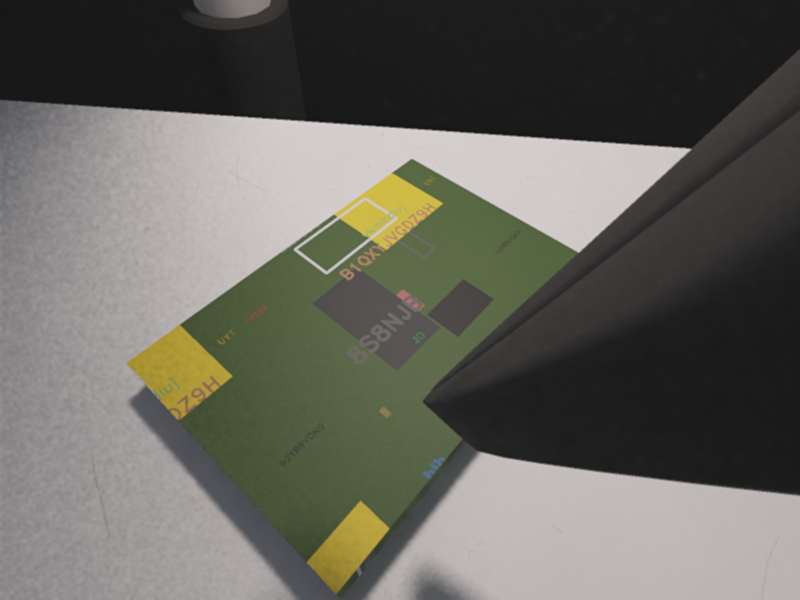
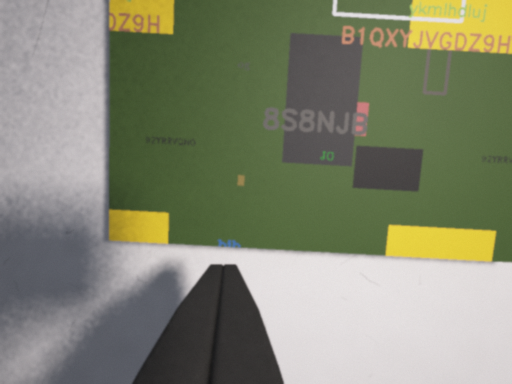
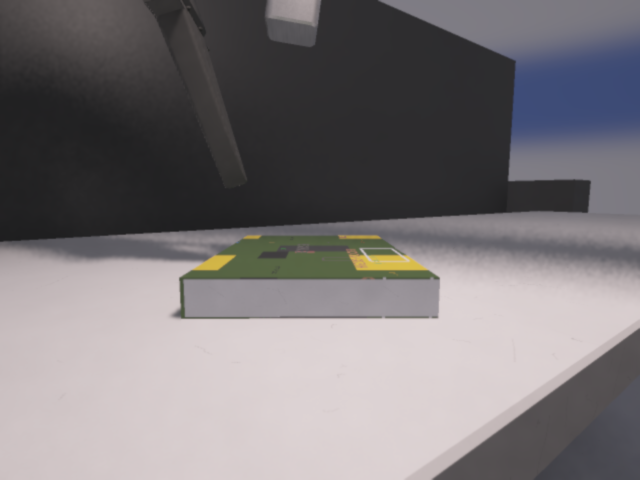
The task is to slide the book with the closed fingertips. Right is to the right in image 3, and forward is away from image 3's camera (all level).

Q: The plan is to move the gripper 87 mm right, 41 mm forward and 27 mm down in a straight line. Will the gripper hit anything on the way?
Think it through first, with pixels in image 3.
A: Path of the gripper's tip: [237, 185] to [342, 216]
Height above the table: 66 mm to 39 mm
Nothing is in the way.
Answer: No.
